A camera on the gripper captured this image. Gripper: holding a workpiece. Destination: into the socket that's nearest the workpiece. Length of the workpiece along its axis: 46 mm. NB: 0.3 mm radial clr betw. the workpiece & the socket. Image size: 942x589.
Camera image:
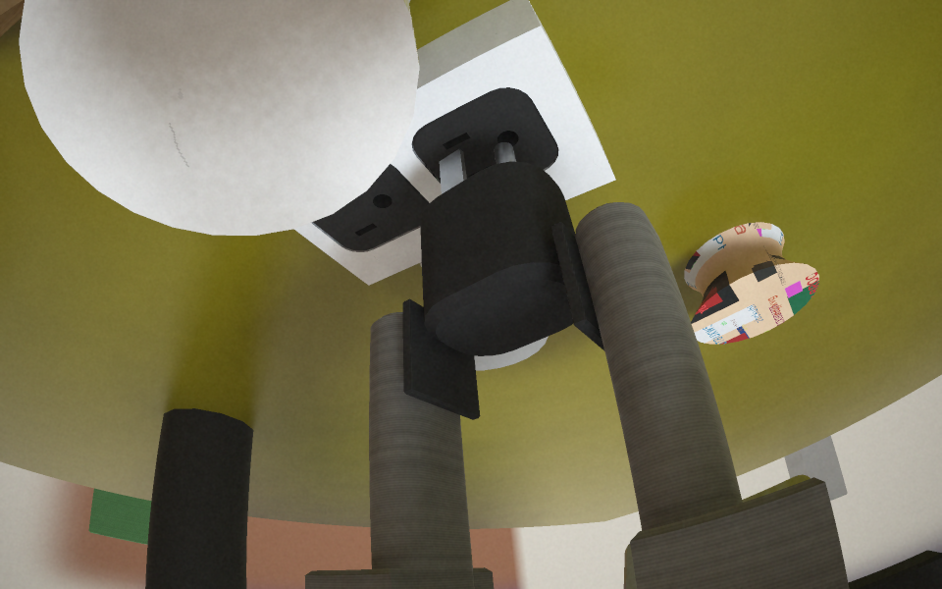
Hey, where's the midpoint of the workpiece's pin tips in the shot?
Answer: x=483, y=160
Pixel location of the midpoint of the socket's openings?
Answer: x=487, y=149
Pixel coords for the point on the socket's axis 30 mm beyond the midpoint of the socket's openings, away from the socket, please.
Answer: x=502, y=239
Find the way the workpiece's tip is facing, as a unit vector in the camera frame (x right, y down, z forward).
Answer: [-0.09, -0.82, 0.56]
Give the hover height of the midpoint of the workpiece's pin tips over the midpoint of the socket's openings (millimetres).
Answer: 3
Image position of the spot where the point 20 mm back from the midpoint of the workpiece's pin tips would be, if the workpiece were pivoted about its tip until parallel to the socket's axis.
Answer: x=492, y=219
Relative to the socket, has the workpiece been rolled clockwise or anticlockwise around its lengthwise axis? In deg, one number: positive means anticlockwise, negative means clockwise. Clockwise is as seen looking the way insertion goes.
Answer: 7
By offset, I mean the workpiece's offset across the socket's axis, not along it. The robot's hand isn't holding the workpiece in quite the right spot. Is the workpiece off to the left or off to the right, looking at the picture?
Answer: It's off to the left.
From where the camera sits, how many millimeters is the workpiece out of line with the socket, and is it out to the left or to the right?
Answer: 1 mm, to the left
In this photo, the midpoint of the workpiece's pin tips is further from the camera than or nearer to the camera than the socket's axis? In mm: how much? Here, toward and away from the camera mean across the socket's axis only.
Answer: 1 mm further
